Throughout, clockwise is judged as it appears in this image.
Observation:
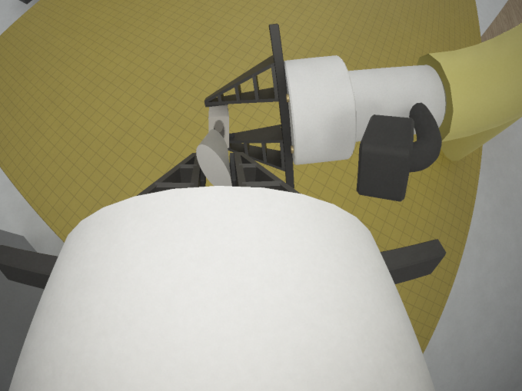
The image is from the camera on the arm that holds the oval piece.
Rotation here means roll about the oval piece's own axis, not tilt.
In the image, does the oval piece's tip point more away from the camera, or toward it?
away

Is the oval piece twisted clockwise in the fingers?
no
